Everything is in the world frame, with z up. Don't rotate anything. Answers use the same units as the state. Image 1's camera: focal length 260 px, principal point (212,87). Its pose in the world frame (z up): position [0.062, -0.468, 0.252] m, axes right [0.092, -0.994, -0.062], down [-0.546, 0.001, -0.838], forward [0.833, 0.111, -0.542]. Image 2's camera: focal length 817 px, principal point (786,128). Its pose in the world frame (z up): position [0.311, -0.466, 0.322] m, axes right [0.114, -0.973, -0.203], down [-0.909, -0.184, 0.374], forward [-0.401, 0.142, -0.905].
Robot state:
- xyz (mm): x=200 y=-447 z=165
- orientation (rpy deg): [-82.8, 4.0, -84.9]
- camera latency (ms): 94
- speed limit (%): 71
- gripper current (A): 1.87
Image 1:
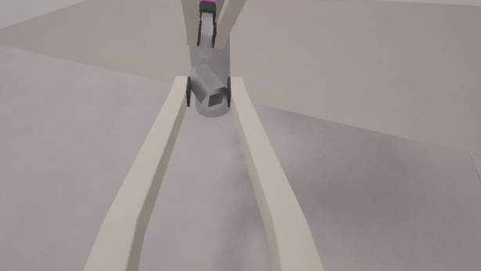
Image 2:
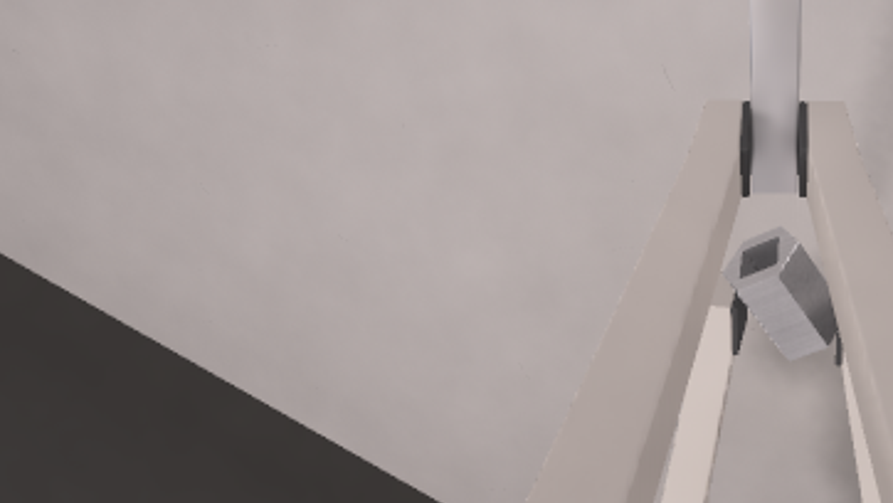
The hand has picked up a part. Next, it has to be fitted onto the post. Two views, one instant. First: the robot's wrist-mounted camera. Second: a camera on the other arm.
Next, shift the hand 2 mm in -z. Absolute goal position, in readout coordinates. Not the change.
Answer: x=200 y=-447 z=163
